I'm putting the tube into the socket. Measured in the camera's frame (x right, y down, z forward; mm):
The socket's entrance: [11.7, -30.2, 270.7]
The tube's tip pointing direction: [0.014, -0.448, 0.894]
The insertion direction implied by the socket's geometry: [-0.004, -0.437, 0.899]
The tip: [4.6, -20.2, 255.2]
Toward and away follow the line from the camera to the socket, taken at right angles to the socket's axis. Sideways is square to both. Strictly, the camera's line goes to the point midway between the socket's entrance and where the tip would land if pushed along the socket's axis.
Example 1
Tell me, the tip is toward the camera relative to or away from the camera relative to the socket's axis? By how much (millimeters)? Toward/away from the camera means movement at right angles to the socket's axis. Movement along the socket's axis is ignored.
Away, 2 mm

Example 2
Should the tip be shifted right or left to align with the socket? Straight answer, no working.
Right

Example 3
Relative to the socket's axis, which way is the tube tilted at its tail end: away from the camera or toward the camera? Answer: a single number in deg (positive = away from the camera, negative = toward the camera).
0.6

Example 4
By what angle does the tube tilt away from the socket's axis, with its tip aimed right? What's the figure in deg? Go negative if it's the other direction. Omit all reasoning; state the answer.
1.1
